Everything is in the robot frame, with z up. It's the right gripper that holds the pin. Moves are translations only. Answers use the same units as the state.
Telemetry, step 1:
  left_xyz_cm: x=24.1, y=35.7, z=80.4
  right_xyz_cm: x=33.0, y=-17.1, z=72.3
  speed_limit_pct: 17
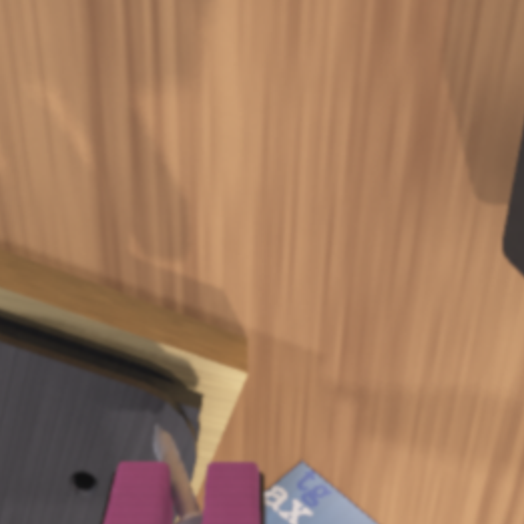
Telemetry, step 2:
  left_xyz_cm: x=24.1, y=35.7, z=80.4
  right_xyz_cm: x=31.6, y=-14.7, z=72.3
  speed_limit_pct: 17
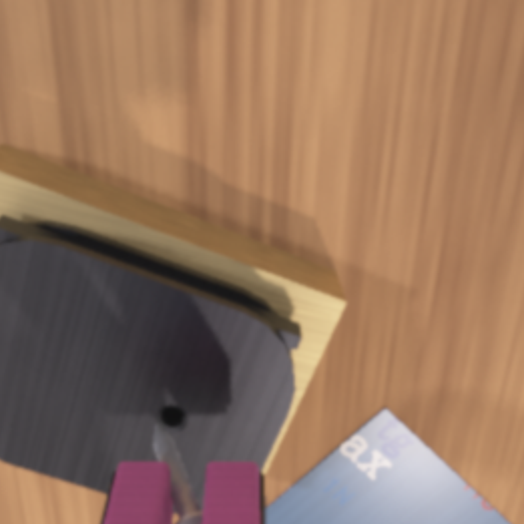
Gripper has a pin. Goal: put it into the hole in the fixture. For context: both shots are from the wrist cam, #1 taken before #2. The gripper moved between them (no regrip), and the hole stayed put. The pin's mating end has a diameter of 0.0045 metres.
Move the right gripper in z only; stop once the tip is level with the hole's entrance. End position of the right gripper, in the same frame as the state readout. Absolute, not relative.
x=31.6, y=-14.7, z=72.1

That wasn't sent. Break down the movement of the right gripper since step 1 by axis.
x=-1.4, y=2.4, z=0.0

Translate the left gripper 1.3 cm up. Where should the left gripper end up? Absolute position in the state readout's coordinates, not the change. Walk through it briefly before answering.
Now at x=24.1, y=35.7, z=80.4
Move by x=0.0, y=0.0, z=1.3
x: 24.1 + 0.0 = 24.1
y: 35.7 + 0.0 = 35.7
z: 80.4 + 1.3 = 81.7
Answer: x=24.1, y=35.7, z=81.7
